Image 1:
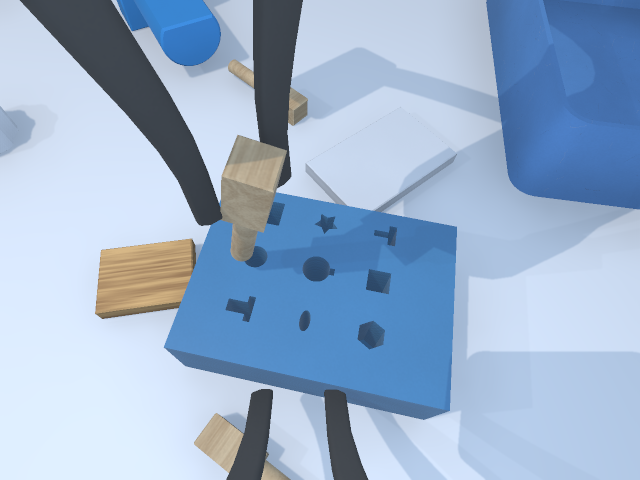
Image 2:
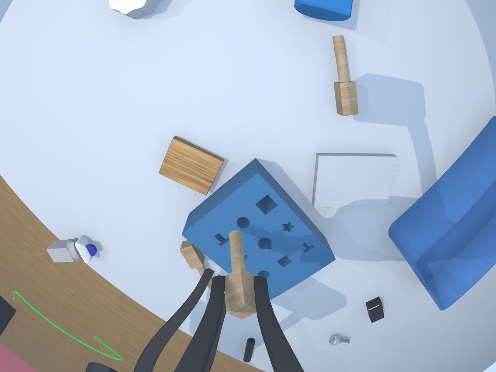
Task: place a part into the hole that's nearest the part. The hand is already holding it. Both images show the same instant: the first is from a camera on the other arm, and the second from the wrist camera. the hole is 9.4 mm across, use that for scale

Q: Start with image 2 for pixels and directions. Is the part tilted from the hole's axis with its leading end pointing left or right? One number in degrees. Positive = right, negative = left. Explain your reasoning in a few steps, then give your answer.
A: Leading end at (235, 234)
50 mm back along its center line: (242, 300)
If it were straight, that would be at (233, 290)
The difference has a component of 8.9 px right
At about 1.94 px/mm, that's 8.9 / 1.94 = 4.6 mm
Its back end leans asin(4.6 / 50) = 5° that way, so its leading end points left
Final answer: -5
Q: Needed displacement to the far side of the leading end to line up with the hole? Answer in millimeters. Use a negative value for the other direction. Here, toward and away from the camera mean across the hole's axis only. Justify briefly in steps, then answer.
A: Image 2: leading end at (235, 234), hole at (243, 222)
Image 1: leading end at (241, 250), hole at (255, 256)
Let g be the gap along the axis, d the offset away from image 2's camera, and s the offset to the right in image 2
s ≈ -5.2 mm
In image 2 it looks 7.9 mm out along the axis: 0.53 g + 0.85 d + 0.02 s = 7.9
In image 1 it looks 3.0 mm out along the axis: 0.46 g - 0.83 d + 0.33 s = 3.0
Solving: g = 12.8 mm, d = 1.4 mm
Final answer: -1.4
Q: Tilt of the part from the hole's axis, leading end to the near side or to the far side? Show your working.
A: Leading end at (235, 234)
50 mm back along its center line: (242, 300)
If it were straight, that would be at (233, 290)
The difference has a component of 11.3 px to the far side
At about 1.25 px/mm, that's 11.3 / 1.25 = 9.0 mm
Its back end leans asin(9.0 / 50) = 10° that way, so its leading end points to the near side
Final answer: near side
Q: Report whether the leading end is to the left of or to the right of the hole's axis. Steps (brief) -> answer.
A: Leading end at (235, 234), hole at (243, 222)
Gap along the axis ≈ 12.8 mm
Pushed straight in, it lands at (235, 224)
Its miss has a component of 7.5 px left
Scale that way ≈ 1.42 px/mm
Offset = 7.5 / 1.42 = 5.3 mm
Final answer: left
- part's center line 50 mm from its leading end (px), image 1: (252, 178)
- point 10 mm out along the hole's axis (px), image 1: (253, 244)
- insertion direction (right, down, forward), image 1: [-0.03, 0.48, 0.88]
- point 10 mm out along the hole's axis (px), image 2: (243, 230)
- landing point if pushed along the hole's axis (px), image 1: (245, 266)
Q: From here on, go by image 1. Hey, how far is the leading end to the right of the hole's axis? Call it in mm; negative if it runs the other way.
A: -4.5
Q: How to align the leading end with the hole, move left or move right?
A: right
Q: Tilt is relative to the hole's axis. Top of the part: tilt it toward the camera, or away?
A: Away
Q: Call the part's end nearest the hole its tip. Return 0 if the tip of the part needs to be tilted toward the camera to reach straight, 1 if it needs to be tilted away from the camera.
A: 0
